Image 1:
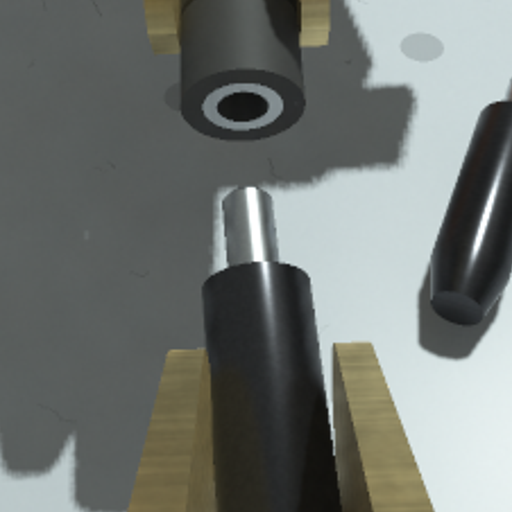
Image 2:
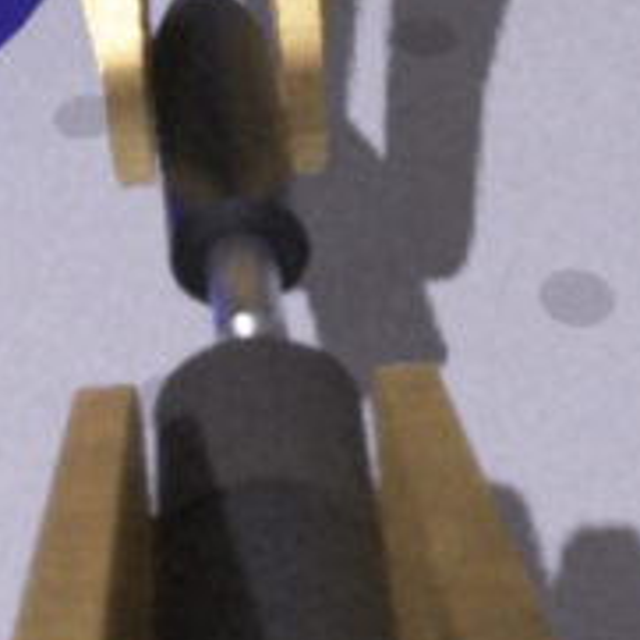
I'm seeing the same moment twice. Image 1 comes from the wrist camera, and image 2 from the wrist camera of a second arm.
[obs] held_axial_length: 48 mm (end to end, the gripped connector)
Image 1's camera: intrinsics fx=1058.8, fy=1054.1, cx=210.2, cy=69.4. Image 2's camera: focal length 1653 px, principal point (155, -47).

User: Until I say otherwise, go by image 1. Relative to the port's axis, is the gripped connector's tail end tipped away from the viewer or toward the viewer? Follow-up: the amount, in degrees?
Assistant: 0 degrees
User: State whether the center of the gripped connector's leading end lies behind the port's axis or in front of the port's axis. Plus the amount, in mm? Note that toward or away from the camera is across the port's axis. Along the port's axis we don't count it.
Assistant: behind, 3.2 mm
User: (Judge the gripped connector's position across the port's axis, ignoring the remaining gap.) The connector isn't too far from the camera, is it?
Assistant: Yes, it is.
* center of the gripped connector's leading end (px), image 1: (246, 195)
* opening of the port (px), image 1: (242, 106)
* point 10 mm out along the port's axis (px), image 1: (246, 182)
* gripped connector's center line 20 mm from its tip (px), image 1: (264, 370)
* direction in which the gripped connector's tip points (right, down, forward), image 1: [-0.07, -0.79, 0.61]
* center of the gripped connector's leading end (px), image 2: (254, 351)
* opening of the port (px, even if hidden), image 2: (258, 416)
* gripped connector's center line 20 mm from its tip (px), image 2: (228, 186)
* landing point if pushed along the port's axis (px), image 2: (262, 451)
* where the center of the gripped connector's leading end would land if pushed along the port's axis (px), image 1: (243, 122)
